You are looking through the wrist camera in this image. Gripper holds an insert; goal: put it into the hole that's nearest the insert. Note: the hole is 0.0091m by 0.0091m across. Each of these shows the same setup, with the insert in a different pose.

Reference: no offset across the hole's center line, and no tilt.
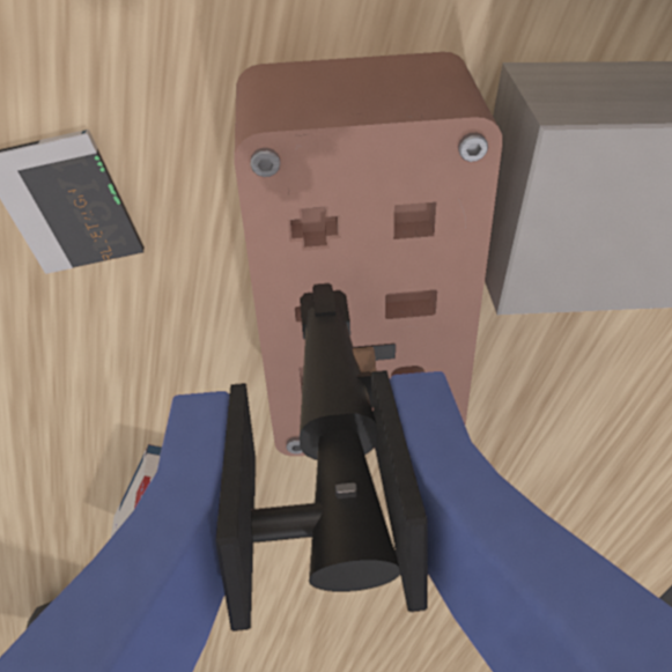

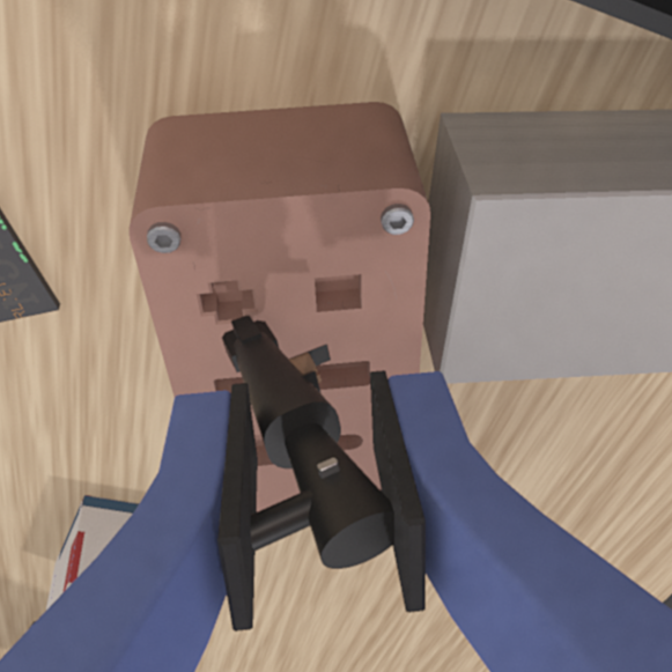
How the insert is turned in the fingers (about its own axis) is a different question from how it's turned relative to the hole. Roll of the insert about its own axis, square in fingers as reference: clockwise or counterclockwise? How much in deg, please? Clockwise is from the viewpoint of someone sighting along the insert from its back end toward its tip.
counterclockwise, 8 degrees
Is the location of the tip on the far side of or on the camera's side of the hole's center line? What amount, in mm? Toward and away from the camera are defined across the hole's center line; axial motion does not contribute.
far side, 3.5 mm
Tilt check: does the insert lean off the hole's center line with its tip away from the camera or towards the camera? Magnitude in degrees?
away, 15 degrees
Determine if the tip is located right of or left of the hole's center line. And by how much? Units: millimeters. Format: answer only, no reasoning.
right, 2.7 mm
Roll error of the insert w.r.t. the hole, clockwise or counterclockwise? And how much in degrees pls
counterclockwise, 6 degrees
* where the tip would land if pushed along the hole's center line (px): [242, 317]
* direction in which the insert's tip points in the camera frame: [-0.39, -0.45, 0.80]

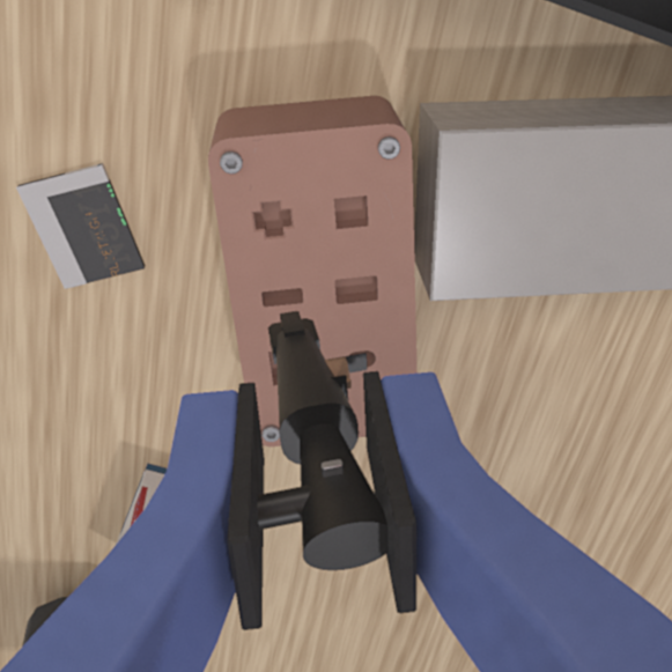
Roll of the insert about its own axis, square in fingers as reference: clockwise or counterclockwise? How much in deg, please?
counterclockwise, 1 degree
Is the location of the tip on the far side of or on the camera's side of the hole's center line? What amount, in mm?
camera's side, 3.6 mm
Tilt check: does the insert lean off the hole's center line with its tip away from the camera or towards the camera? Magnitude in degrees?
0 degrees
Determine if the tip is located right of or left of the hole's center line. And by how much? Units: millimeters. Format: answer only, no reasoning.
right, 3.0 mm
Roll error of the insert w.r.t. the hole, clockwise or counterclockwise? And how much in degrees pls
0 degrees
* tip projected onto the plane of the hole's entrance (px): [285, 206]
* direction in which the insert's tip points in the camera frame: [-0.20, -0.47, 0.86]

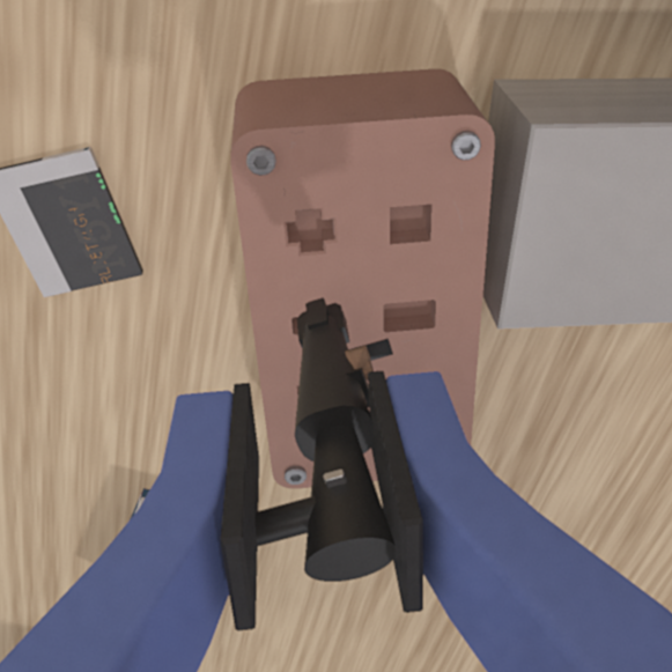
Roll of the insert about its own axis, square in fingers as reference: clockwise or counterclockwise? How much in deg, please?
counterclockwise, 14 degrees
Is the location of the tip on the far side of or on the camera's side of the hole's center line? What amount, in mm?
far side, 5.5 mm
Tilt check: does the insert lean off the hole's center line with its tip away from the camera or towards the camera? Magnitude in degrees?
0 degrees
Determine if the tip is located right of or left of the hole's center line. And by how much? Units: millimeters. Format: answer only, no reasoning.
right, 0.1 mm
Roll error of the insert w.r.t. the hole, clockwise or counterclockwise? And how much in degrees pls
counterclockwise, 14 degrees
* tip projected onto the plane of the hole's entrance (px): [314, 257]
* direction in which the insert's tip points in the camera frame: [-0.09, -0.56, 0.82]

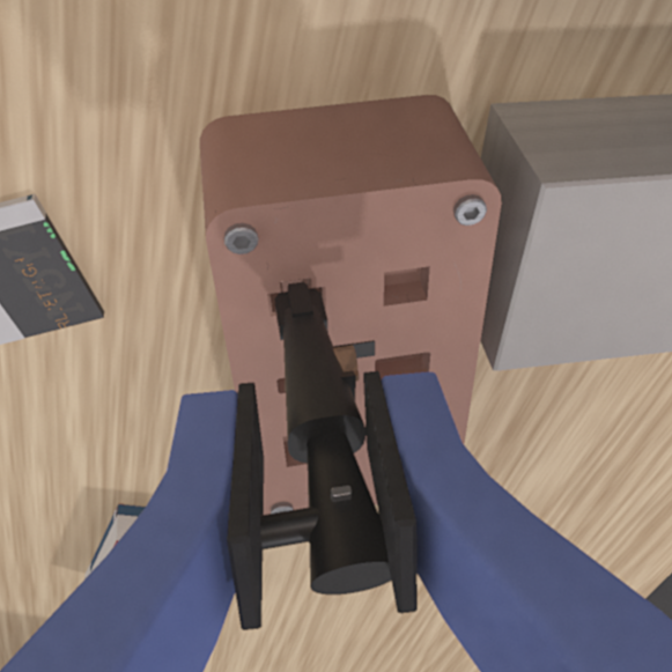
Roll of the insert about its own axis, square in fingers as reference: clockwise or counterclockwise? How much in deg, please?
clockwise, 1 degree
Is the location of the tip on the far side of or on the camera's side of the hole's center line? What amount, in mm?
camera's side, 2.0 mm
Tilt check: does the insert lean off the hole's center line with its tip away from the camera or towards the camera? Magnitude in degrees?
0 degrees
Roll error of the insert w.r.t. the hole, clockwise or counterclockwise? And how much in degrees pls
clockwise, 1 degree
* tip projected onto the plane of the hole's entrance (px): [296, 293]
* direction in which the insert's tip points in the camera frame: [-0.18, -0.68, 0.71]

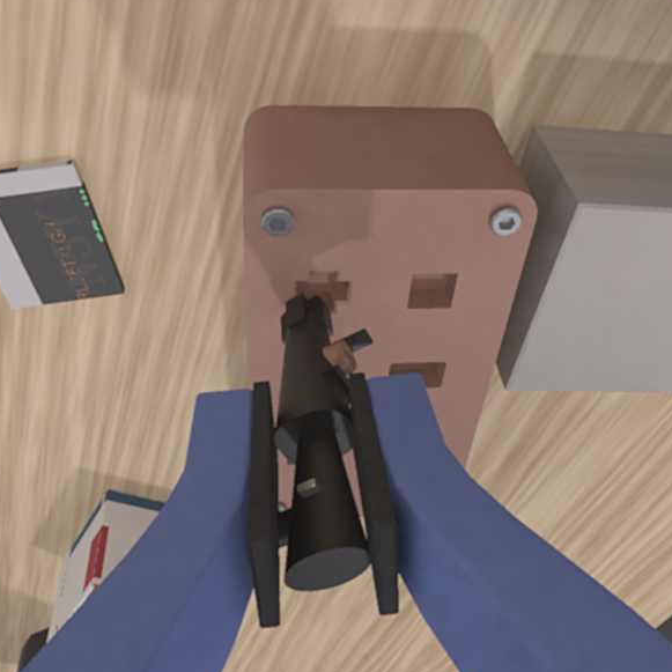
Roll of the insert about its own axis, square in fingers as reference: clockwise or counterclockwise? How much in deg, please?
counterclockwise, 26 degrees
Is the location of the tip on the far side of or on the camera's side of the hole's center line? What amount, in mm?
far side, 1.5 mm
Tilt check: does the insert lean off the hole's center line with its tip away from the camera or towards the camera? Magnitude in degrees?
away, 5 degrees
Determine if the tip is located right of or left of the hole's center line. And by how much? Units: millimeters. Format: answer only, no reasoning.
left, 3.4 mm
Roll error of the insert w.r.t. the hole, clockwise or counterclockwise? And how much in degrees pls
counterclockwise, 31 degrees
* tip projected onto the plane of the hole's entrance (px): [304, 301]
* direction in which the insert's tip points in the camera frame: [-0.09, -0.60, 0.79]

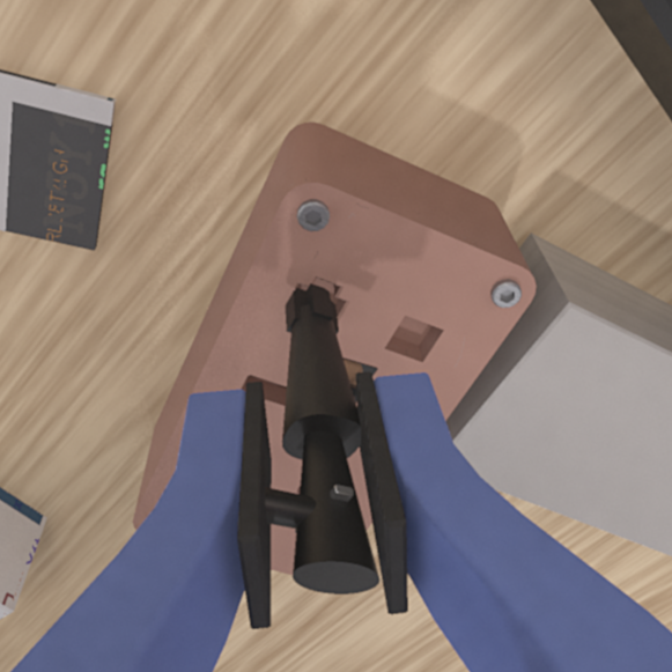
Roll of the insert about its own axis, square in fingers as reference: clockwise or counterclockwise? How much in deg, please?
clockwise, 29 degrees
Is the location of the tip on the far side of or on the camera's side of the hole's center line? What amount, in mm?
camera's side, 2.5 mm
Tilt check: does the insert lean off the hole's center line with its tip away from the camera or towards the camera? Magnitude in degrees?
towards, 8 degrees
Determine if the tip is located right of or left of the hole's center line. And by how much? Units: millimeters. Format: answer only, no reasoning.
left, 1.4 mm
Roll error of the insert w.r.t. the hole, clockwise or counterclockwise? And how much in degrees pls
clockwise, 1 degree
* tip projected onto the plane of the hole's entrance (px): [309, 291]
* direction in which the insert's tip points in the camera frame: [-0.10, -0.66, 0.74]
